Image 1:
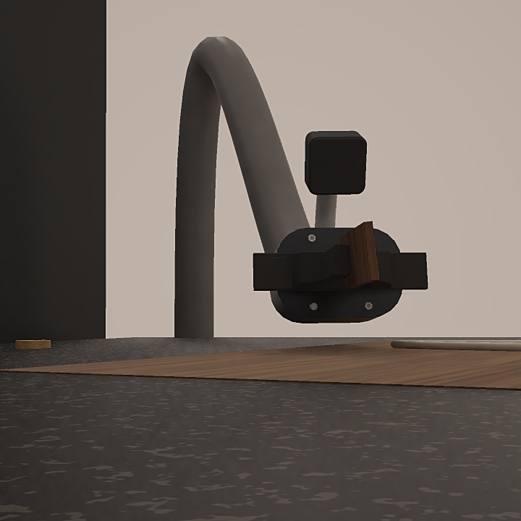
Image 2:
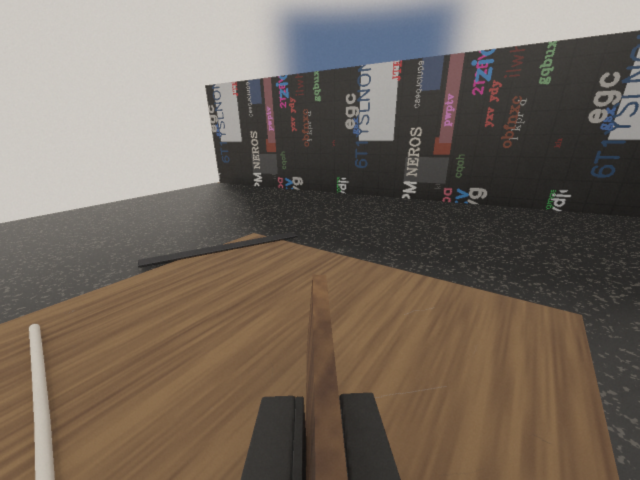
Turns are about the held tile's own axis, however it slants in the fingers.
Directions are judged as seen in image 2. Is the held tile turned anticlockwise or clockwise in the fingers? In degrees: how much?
clockwise, 6°

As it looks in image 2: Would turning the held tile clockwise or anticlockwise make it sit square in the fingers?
anticlockwise

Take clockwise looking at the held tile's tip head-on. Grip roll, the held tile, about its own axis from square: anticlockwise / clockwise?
anticlockwise

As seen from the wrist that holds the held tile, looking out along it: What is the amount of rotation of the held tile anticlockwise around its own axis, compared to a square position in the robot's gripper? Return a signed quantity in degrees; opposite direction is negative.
-6

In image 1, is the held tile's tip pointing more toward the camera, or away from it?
toward
